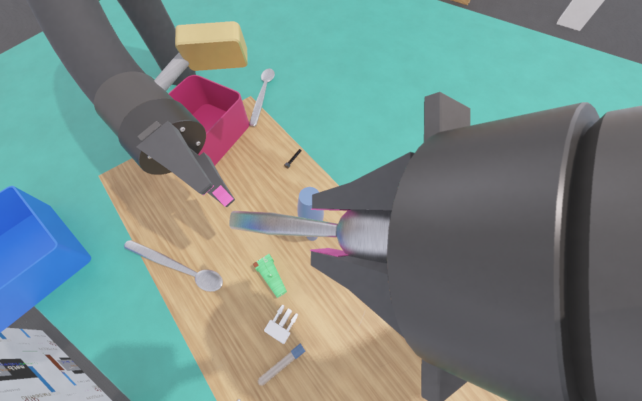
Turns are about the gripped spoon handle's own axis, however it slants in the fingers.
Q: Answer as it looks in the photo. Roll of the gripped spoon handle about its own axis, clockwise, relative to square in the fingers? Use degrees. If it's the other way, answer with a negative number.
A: 4
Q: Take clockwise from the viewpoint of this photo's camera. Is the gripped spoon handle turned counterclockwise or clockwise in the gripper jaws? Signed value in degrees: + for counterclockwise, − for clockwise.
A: -4
